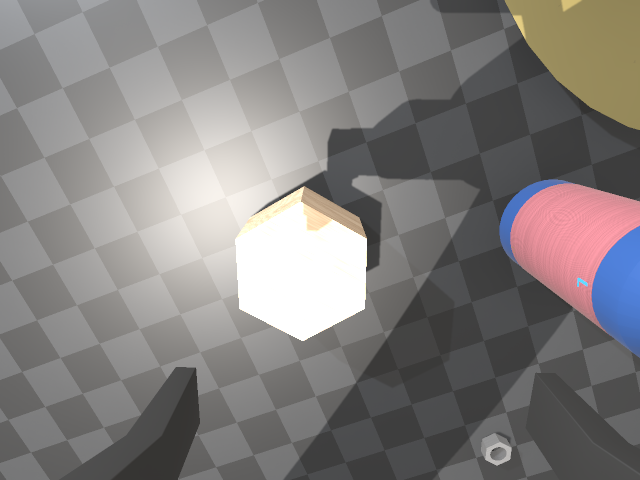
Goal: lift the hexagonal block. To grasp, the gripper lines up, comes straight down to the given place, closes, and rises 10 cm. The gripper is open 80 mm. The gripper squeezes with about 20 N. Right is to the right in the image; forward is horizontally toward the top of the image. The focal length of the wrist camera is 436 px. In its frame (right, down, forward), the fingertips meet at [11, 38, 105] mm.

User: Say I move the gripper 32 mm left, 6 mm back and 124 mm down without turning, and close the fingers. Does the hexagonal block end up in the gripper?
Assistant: No.

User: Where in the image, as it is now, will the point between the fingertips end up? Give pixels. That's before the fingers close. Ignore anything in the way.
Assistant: [278, 257]
